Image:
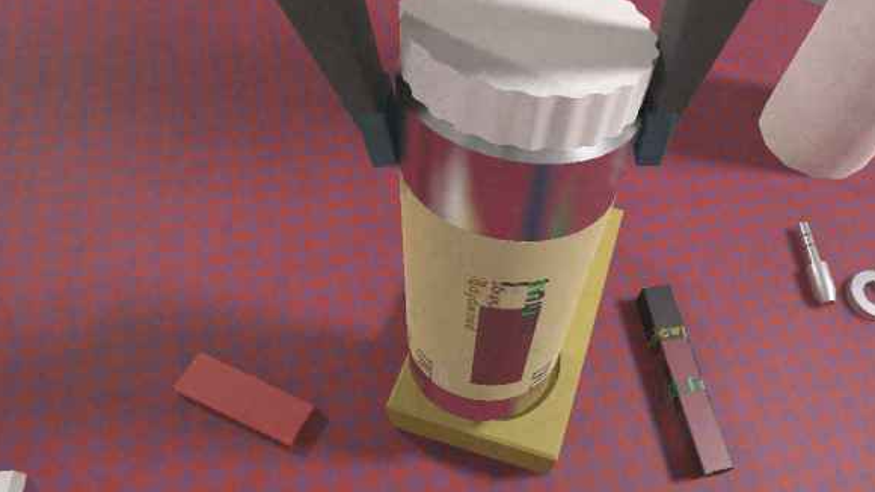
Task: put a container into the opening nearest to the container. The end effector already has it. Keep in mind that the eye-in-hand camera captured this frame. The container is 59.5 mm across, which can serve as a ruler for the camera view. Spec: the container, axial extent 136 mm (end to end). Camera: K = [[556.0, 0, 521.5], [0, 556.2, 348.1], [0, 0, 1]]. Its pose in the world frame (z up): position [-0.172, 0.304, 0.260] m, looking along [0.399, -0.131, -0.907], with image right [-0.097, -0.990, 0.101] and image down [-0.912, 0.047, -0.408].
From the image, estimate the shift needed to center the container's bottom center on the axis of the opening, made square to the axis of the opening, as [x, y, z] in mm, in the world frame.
[7.7, -6.1, 0.0]

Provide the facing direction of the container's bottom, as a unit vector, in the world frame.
[-0.16, 0.06, -0.99]

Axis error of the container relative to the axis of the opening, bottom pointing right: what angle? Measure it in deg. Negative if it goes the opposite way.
-2

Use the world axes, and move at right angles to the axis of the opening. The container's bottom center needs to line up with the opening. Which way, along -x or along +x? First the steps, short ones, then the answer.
Move right ≈ 4.7 mm, along [-0.17, -0.98, 0.00]
Move to the far side ≈ 8.6 mm, along [0.98, -0.17, 0.00]
x: 4.7 × -0.17 + 8.6 × 0.98 = 7.6 mm
So: +x

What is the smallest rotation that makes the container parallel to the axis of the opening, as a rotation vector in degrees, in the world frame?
[-3, -9, 0]

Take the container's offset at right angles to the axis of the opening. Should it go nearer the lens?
No

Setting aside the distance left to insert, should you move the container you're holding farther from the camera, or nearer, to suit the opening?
Farther

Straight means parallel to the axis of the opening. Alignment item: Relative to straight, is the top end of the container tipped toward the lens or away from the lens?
The top end is tipped 10° away from the lens.

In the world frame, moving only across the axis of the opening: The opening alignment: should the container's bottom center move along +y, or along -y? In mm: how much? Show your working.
Move right ≈ 4.7 mm, along [-0.17, -0.98, 0.00]
Move to the far side ≈ 8.6 mm, along [0.98, -0.17, 0.00]
y: 4.7 × -0.98 + 8.6 × -0.17 = -6.1 mm
So: -y, 6.1 mm
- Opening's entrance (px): (492, 355)
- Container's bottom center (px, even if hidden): (481, 358)
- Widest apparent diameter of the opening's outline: 138 px
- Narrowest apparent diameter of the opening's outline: 126 px
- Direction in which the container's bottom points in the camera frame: [-0.14, 0.55, 0.82]
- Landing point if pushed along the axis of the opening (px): (480, 371)
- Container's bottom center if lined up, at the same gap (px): (494, 341)
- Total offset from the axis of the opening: 9.8 mm
